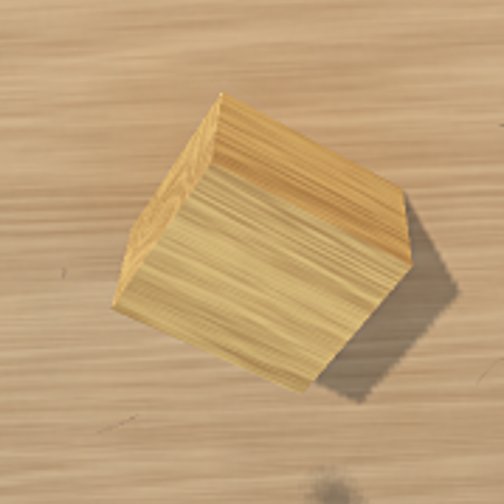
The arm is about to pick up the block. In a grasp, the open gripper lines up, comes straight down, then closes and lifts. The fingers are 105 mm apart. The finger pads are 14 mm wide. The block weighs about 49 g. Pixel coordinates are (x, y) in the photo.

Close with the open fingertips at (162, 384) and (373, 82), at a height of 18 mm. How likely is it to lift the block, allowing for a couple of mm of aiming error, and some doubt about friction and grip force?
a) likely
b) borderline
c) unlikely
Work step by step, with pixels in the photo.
Way in: clear.
The fingers overlap it by 14 mm from their tips.
Width at the pads: 47 mm
Once gripped, the pads press on it head-on.
Weight: about 49 g
Center of mass: (262, 246), 2 mm horizontally from the middle of where it's gripped
The pads can hold that.
Answer: a
